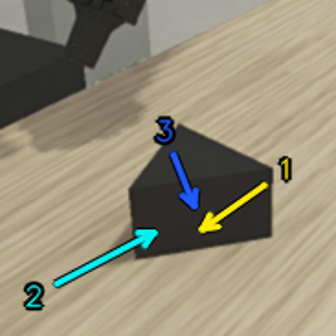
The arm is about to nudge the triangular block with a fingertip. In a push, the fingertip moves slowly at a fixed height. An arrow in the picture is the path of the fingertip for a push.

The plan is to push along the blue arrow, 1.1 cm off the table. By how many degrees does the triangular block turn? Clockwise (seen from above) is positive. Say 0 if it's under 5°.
0
